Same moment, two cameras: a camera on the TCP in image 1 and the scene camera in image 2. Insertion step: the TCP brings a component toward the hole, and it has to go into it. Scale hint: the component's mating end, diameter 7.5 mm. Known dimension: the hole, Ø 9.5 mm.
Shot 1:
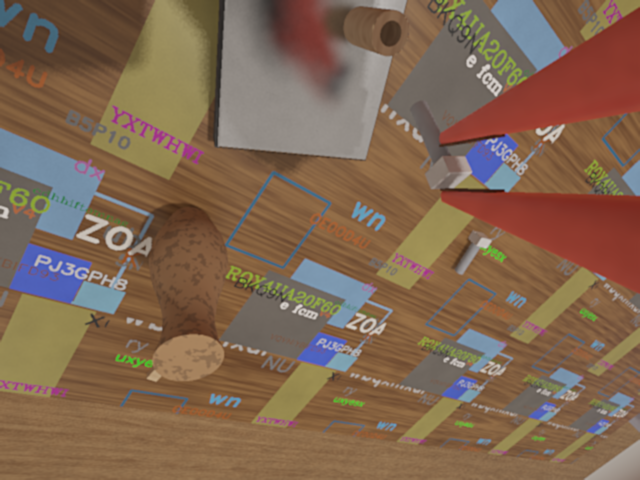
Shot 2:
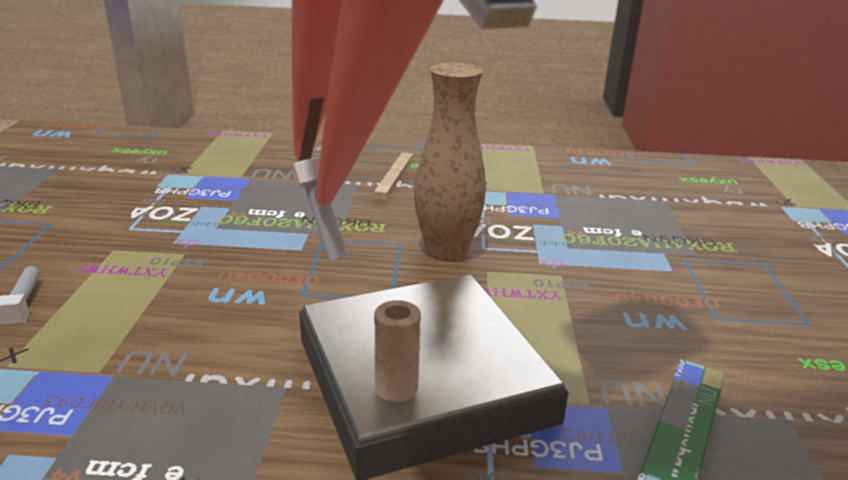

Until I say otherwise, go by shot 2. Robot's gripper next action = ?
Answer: Swing the component's rear end 17 deg right and 30 deg to the near side, pivoting on its tip. Move the component 21.7 mm right and 18.4 mm to the near side. Then slide it straight in.

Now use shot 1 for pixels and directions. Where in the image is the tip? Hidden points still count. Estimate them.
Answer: (418, 106)

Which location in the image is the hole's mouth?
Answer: (390, 33)

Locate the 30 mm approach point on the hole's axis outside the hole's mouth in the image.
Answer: (427, 42)

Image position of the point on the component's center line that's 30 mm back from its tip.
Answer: (444, 165)

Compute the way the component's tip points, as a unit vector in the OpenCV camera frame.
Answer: [-0.26, -0.90, 0.34]

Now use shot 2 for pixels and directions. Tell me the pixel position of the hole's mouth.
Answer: (397, 312)

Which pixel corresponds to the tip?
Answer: (337, 258)

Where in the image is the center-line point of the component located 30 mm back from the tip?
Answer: (313, 181)

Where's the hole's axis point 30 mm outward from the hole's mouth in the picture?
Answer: (398, 239)

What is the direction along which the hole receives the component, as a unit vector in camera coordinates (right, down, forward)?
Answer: [-0.03, 0.88, 0.48]

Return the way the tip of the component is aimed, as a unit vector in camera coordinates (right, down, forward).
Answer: [0.30, 0.95, 0.01]

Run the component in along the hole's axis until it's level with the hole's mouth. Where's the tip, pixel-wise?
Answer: (338, 285)

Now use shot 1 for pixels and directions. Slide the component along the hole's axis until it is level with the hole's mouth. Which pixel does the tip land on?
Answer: (405, 99)
